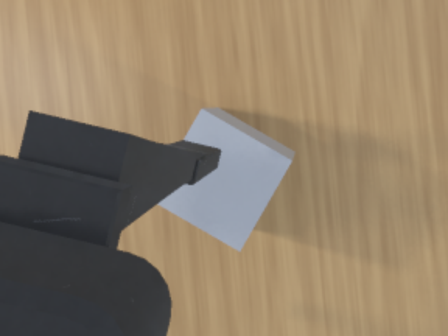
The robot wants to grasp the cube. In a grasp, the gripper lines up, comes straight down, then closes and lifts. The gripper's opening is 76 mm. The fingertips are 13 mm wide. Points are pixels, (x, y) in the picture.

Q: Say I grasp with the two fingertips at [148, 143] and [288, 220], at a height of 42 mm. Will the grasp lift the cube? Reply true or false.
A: true
